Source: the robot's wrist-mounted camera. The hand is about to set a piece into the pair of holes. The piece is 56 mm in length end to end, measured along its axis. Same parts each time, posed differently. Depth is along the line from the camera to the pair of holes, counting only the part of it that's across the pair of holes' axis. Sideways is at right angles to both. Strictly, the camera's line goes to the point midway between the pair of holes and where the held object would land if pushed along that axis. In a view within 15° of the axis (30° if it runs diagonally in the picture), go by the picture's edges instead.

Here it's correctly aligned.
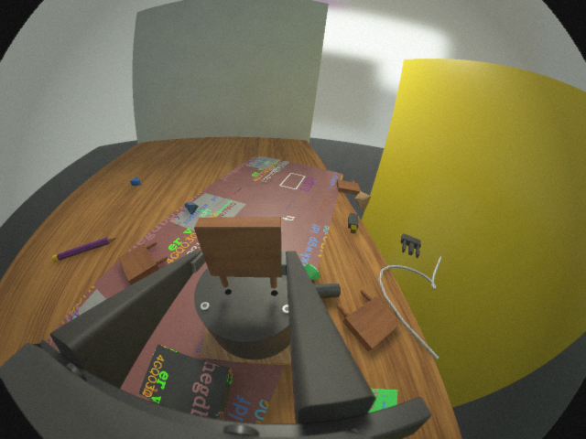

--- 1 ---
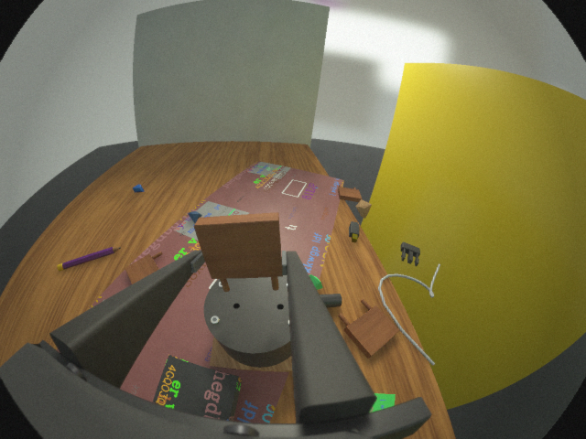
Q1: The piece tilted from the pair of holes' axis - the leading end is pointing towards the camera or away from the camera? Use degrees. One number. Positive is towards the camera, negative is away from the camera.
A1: 7
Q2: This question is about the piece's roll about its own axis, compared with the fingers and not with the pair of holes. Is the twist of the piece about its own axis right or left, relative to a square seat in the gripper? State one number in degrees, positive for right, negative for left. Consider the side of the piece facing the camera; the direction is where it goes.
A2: 2
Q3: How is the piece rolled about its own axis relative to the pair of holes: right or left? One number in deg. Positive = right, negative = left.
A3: 2
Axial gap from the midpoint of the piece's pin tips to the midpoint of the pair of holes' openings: 23.5 mm

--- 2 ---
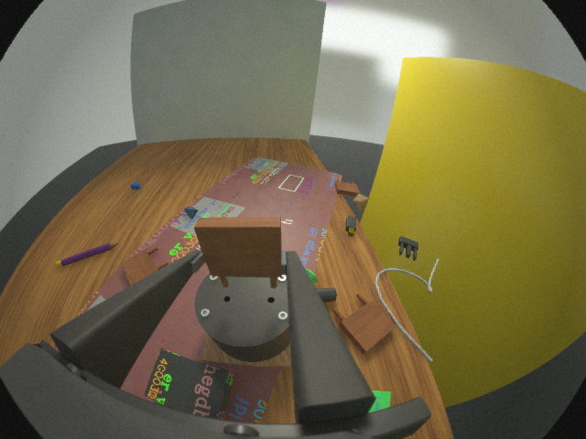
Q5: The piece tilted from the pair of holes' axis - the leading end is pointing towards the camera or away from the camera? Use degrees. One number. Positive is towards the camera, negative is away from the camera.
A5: 1
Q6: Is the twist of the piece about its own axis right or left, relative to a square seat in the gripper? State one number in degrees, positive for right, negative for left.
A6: 0
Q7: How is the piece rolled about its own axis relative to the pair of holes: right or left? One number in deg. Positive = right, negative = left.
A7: 0
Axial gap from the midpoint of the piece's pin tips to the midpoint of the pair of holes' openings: 17.6 mm

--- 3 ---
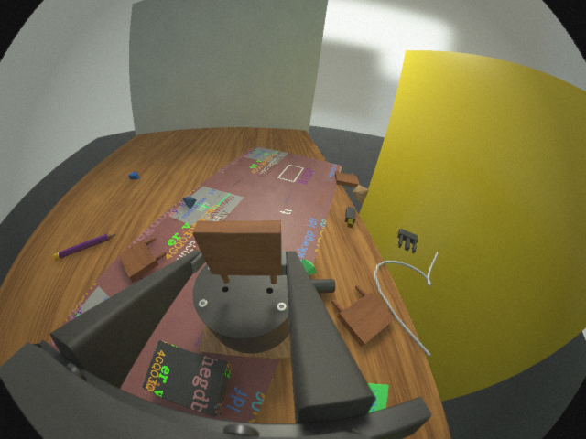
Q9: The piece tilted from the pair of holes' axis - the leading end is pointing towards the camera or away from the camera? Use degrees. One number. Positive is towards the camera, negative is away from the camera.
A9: -4
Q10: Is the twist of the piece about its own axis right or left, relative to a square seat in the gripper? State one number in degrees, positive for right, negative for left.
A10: 0
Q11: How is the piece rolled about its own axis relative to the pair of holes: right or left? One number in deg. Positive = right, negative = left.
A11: 0
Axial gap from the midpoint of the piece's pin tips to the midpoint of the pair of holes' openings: 11.3 mm

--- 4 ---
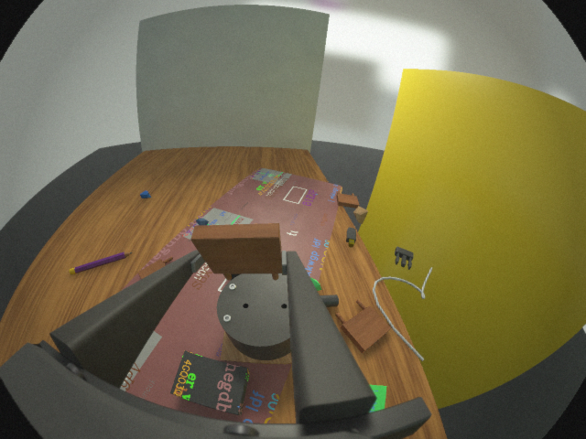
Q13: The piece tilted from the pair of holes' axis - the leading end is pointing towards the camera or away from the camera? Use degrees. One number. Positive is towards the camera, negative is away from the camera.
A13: -13
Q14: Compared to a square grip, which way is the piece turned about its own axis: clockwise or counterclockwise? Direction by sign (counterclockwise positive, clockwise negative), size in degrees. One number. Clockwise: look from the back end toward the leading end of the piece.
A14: 0
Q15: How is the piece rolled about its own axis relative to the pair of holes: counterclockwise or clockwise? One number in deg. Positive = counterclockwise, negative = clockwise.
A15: 0
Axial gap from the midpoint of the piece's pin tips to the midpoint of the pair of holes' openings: 44.7 mm

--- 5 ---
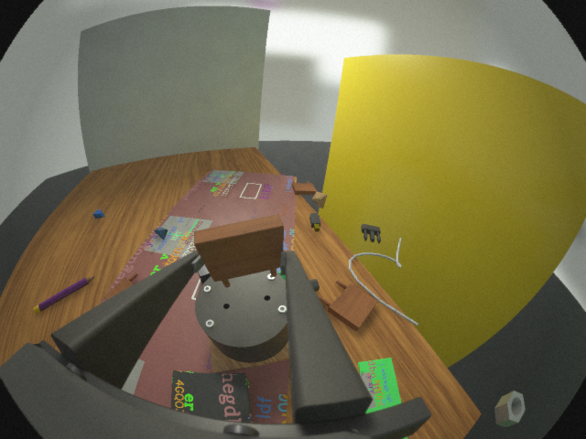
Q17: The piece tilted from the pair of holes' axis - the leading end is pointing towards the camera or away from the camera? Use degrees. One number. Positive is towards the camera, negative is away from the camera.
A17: -11
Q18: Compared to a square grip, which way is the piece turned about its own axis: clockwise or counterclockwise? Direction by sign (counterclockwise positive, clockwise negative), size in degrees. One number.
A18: 16
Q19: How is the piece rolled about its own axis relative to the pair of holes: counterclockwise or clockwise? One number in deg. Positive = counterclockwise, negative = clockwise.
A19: 0
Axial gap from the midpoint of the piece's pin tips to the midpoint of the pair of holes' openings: 27.9 mm

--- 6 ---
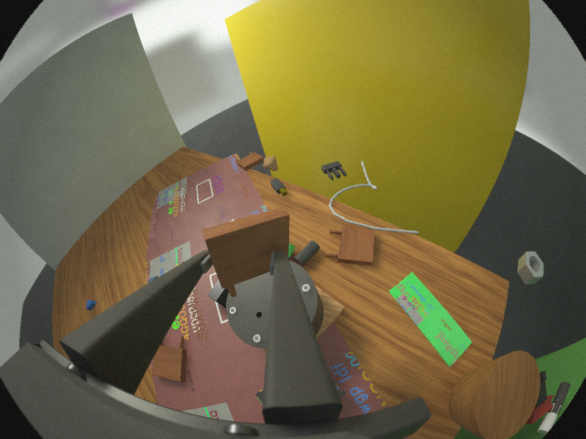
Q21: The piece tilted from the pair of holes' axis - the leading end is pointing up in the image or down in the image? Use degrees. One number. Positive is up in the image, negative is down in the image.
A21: -15
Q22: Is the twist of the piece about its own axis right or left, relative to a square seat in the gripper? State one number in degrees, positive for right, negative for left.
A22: 27
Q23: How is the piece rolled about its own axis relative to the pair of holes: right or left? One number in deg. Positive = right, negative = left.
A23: -15
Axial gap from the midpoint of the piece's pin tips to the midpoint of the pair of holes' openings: 34.7 mm

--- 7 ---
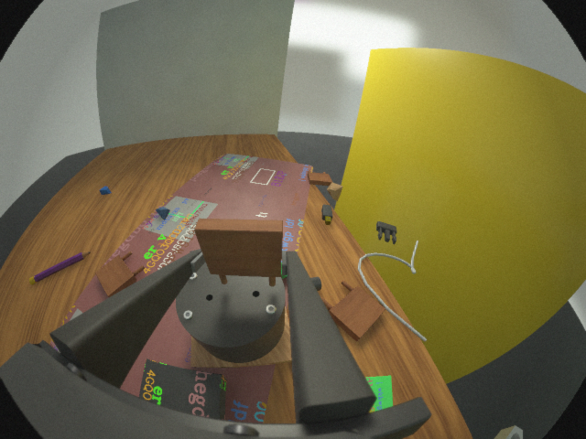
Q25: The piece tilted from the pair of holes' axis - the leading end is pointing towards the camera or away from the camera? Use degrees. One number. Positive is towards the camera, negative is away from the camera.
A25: -3
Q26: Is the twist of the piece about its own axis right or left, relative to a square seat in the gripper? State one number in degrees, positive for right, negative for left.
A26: 0
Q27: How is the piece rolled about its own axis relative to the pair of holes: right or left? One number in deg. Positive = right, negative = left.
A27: -9
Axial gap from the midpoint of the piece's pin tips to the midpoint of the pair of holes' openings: 6.0 mm
